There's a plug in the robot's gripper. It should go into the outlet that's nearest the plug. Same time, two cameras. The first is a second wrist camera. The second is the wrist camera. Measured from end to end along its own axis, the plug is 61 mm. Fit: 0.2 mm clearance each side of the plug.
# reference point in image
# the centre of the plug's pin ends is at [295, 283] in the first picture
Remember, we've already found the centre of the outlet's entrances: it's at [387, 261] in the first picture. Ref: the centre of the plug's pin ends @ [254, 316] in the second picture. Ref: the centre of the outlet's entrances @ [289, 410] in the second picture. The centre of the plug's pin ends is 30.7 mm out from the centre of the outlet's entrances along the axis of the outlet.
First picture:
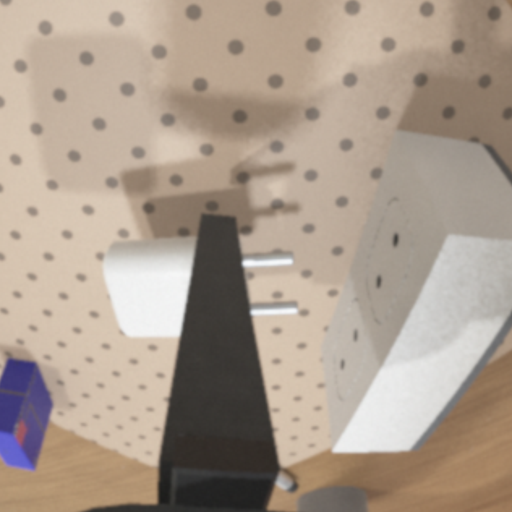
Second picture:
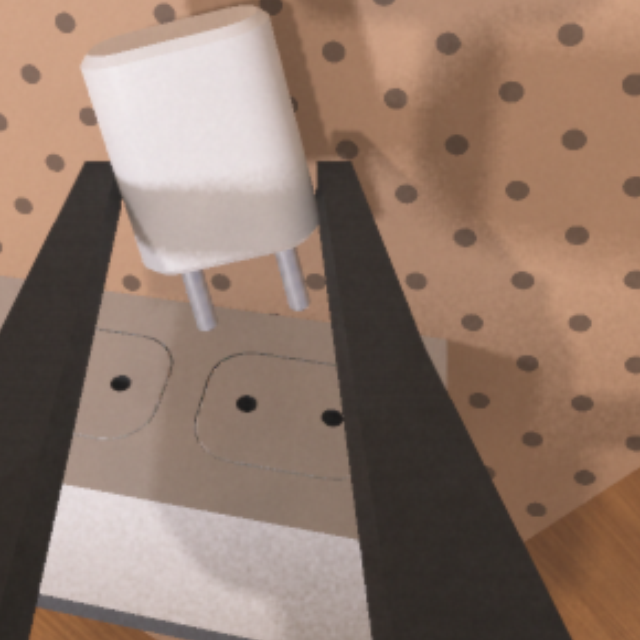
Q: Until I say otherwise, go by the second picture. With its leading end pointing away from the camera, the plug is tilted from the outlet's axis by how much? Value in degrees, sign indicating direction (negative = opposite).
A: -7
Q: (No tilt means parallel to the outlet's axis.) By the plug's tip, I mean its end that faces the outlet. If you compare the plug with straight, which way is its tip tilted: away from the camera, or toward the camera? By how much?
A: Toward the camera, 7 degrees
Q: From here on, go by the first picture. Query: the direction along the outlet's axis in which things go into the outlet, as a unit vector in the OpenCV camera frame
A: [0.99, 0.11, 0.03]
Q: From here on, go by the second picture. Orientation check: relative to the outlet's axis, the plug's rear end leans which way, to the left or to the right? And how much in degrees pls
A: 15 degrees left
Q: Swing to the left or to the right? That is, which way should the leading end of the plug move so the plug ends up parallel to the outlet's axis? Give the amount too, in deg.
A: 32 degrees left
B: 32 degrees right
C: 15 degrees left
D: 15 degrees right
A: C
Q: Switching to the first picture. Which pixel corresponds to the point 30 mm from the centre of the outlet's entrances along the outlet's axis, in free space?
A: [300, 254]
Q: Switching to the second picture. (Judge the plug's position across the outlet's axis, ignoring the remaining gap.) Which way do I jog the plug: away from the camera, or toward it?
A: away
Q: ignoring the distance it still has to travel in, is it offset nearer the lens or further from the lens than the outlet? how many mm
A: nearer the lens, 6 mm
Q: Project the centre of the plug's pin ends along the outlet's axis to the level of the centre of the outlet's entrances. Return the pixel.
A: [253, 430]
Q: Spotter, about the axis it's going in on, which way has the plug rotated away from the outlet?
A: Counterclockwise
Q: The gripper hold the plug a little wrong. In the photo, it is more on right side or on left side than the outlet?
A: Left side
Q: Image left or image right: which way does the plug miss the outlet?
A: Image left
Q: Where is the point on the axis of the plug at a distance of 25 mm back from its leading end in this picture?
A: [222, 205]
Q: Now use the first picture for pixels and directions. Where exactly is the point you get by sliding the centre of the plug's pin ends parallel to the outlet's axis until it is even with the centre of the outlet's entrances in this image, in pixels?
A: [385, 289]
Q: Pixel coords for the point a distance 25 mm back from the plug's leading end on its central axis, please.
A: [219, 286]
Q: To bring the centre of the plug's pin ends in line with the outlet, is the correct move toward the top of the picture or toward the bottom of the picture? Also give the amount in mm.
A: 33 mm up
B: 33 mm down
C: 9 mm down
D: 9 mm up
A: D
